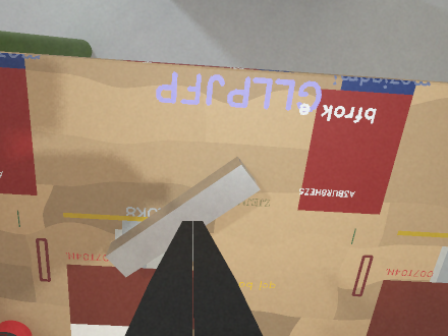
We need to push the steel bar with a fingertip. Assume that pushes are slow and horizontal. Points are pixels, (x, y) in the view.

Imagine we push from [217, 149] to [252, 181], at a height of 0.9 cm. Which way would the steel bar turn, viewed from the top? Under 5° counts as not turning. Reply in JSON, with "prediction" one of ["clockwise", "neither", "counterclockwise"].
{"prediction": "clockwise"}
